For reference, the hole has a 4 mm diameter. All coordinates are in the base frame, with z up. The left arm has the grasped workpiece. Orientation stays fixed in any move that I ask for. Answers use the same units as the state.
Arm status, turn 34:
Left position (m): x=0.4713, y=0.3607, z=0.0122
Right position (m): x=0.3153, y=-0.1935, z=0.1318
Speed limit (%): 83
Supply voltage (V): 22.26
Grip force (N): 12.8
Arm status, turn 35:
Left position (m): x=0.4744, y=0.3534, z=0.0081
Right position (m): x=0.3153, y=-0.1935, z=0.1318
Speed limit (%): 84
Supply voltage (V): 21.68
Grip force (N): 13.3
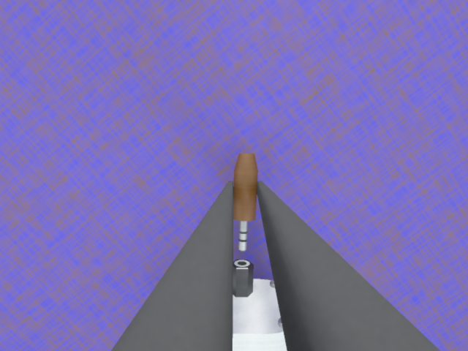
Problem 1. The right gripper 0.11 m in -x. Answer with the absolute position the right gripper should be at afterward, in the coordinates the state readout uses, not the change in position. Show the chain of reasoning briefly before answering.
Now at x=0.3153, y=-0.1935, z=0.1318
Move by x=-0.1100, y=0.0000, z=0.0000
x: 0.3153 - 0.1100 = 0.2053
y: -0.1935 + 0.0000 = -0.1935
z: 0.1318 + 0.0000 = 0.1318
=> x=0.2053, y=-0.1935, z=0.1318
